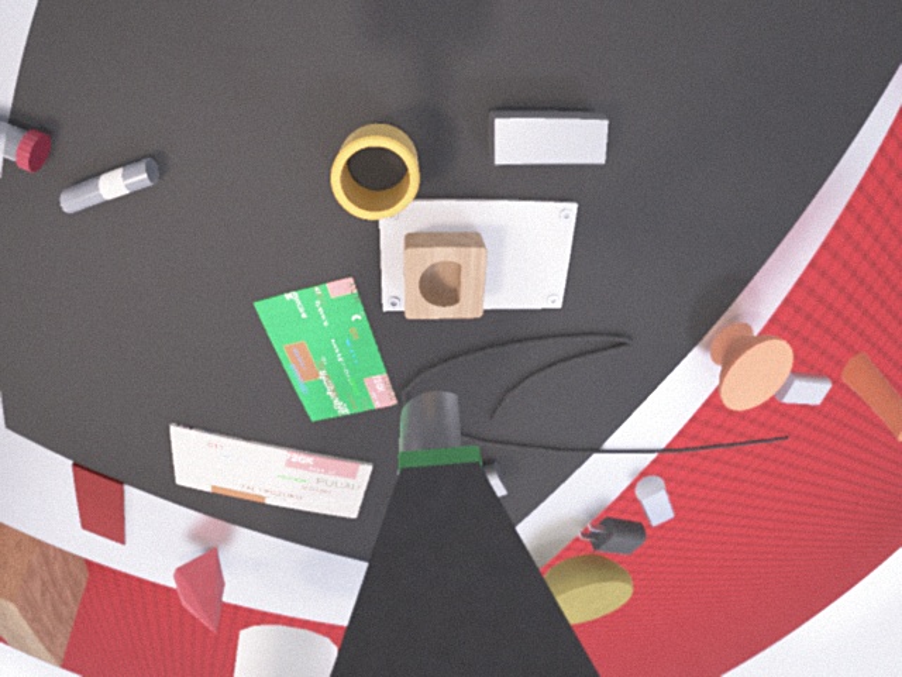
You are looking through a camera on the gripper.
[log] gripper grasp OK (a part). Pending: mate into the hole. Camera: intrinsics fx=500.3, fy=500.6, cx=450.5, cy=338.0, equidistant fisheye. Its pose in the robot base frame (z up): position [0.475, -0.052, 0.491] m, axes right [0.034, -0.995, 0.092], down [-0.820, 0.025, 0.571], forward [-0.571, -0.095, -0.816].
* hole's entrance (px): (445, 284)
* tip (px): (437, 418)
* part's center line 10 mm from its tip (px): (438, 441)
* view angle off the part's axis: 44°
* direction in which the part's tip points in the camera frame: [-0.04, -0.57, 0.82]
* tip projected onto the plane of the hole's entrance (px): (424, 289)
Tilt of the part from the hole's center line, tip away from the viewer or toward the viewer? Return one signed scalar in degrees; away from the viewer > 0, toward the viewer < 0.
0
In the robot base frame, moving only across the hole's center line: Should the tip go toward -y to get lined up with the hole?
yes
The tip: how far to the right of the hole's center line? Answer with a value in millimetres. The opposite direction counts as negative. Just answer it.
-9.5
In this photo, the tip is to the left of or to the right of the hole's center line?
left
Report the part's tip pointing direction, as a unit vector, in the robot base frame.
[0.00, -0.05, -1.00]
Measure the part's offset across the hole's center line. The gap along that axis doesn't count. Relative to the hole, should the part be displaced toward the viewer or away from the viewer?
Toward the viewer
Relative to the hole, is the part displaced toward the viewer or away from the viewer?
Away from the viewer
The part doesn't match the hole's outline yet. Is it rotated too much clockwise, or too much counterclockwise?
It's rotated too much counterclockwise.
